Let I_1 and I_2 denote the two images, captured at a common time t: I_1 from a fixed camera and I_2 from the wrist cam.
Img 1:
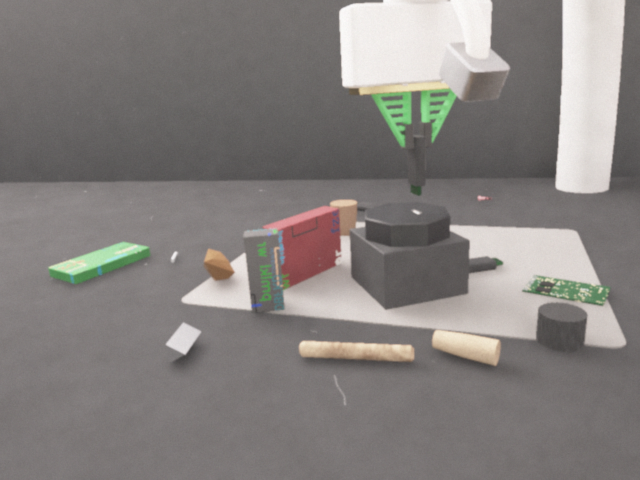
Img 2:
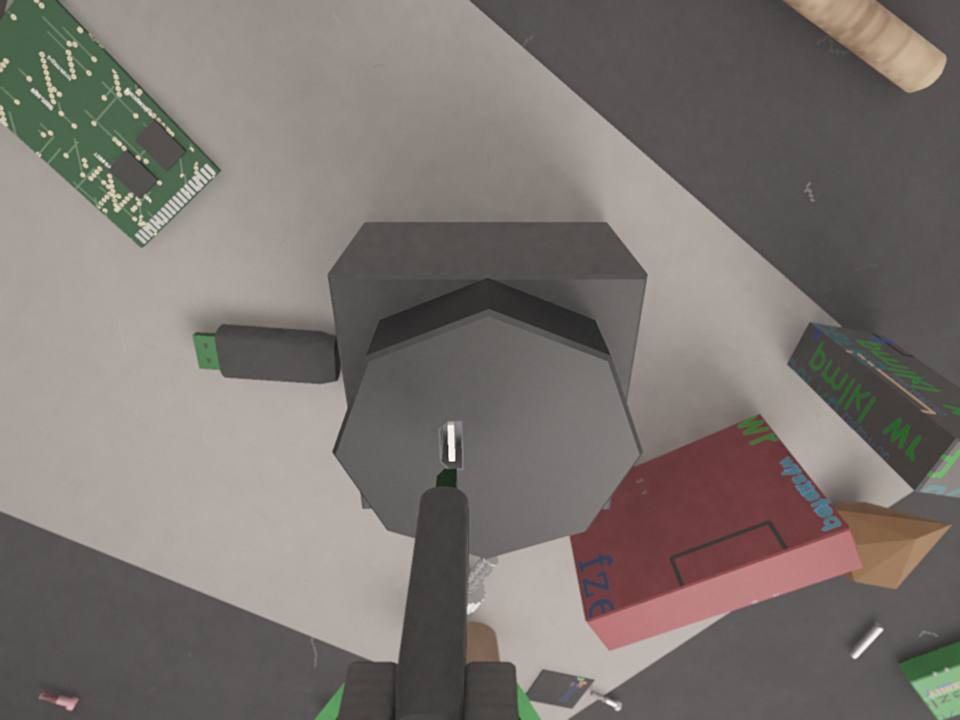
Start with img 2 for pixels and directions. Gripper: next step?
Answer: It's lined up and straight, so slide it straight in.
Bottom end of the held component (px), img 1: (416, 194)
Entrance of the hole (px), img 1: (416, 211)
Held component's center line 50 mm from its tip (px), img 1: (416, 137)
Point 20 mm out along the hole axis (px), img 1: (416, 189)
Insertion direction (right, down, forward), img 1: [0.06, 0.95, 0.30]
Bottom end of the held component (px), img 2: (447, 491)
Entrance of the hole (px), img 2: (451, 445)
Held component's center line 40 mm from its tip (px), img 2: (433, 670)
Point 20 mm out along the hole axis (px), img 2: (446, 504)
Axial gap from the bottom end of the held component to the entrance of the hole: 16 mm
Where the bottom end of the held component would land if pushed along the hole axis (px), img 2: (451, 446)
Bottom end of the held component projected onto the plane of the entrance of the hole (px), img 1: (416, 211)
